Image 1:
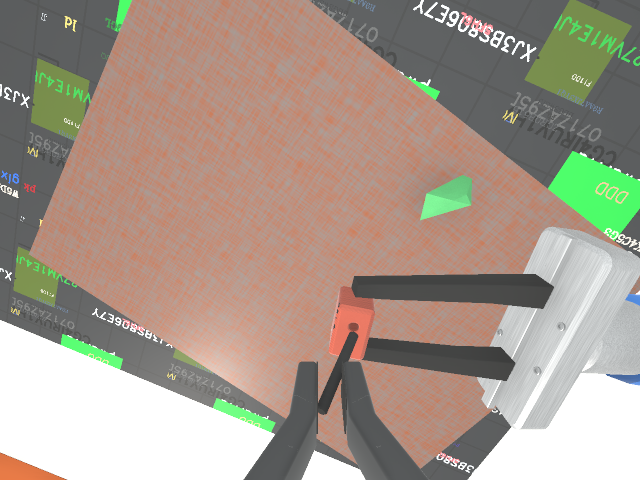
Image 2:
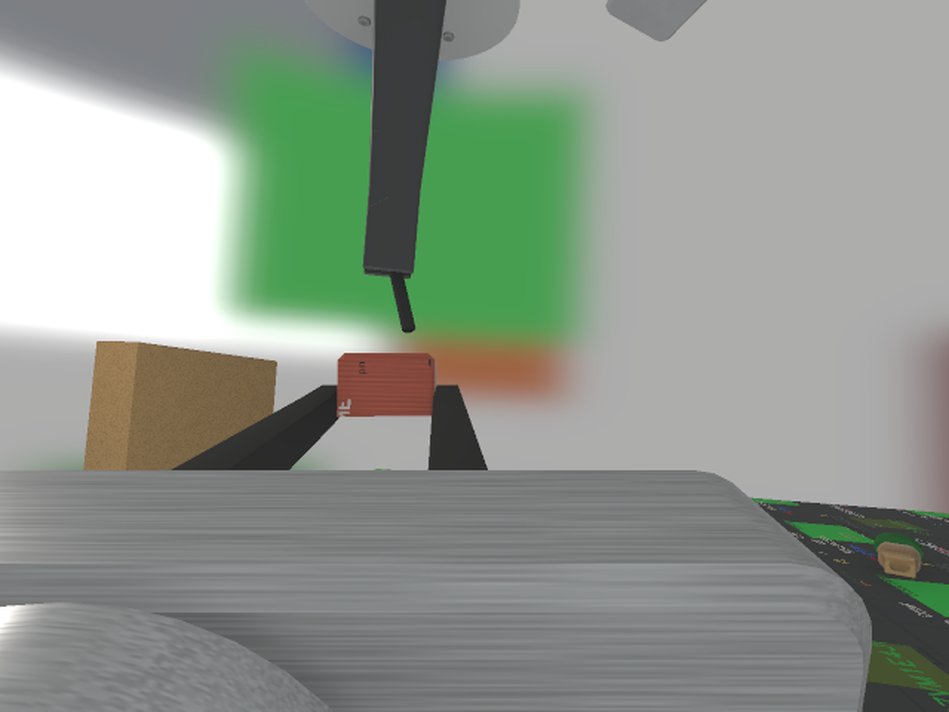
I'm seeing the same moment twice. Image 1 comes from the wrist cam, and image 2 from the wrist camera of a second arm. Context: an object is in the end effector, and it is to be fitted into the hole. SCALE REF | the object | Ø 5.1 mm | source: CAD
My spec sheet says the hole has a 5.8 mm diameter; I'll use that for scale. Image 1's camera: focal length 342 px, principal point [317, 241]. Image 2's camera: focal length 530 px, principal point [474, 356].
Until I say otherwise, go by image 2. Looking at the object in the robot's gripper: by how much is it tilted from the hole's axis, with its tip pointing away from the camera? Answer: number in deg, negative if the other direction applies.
-17
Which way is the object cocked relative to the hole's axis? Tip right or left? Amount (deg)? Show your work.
Tip at [409, 330]
20 mm back along its center line: [398, 283]
If it were straight, that would be at [409, 277]
The difference has a component of 11.1 px left
At about 2.68 px/mm, that's 11.1 / 2.68 = 4.1 mm
Its tail end leans asin(4.1 / 20) = 12° that way, so its tip points right
Answer: Right, 12°
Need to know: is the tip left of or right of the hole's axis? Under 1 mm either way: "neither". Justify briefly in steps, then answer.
Tip at [409, 330], hole at [403, 354]
Gap along the axis ≈ 8.7 mm
Pushed straight in, it lands at [409, 354]
Its miss has a component of 5.4 px right
Scale that way ≈ 2.74 px/mm
Offset = 5.4 / 2.74 = 2.0 mm
Answer: Right
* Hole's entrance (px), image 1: [353, 327]
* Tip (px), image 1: [354, 334]
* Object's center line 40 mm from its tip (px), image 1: [325, 401]
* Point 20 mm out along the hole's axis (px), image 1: [353, 351]
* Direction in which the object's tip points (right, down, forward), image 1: [0.39, -0.51, 0.77]
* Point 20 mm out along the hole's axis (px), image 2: [404, 300]
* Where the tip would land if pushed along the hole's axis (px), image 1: [354, 324]
